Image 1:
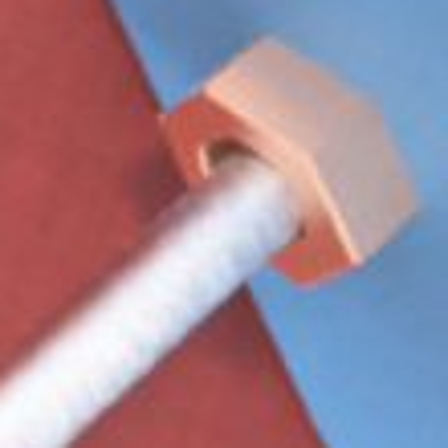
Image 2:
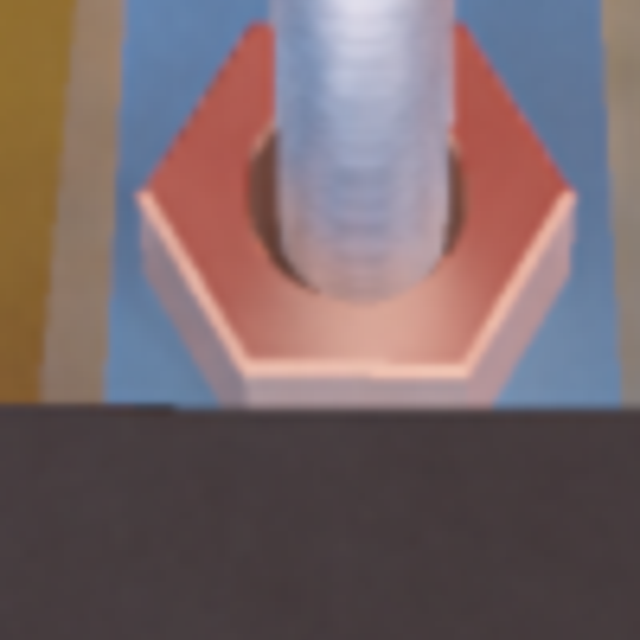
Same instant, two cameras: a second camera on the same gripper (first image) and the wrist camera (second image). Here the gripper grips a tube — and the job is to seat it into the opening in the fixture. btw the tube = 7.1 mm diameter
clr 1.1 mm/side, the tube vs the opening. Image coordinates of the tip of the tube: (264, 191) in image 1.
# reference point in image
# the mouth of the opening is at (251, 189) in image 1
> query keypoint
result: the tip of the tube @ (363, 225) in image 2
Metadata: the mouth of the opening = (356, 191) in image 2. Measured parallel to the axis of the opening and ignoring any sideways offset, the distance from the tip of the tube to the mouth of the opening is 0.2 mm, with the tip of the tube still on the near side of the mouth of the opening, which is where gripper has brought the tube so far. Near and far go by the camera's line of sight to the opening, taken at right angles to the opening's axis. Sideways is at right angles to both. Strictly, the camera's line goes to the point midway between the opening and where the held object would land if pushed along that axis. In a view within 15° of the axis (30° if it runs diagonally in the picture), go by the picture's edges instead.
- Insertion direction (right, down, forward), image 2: [0.00, 0.59, 0.81]
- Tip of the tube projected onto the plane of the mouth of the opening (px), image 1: (265, 190)

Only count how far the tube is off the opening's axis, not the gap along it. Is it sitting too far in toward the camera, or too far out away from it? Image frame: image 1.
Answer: Too far in toward the camera

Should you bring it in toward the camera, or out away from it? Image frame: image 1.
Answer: Out away from it

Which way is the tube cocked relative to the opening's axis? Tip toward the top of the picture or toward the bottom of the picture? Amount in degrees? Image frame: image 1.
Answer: 0 degrees
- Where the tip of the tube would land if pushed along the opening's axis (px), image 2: (363, 226)

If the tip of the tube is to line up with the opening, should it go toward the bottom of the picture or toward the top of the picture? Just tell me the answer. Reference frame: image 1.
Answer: Up

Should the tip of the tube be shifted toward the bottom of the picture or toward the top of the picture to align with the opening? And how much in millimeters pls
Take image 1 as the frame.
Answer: Up, 0.7 mm
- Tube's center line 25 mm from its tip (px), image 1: (55, 379)
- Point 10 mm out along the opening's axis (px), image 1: (172, 260)
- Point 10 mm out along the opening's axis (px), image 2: (356, 89)

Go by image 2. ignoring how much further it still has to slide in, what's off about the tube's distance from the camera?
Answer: it's too close

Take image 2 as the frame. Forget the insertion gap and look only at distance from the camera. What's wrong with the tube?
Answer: Too close to the camera.
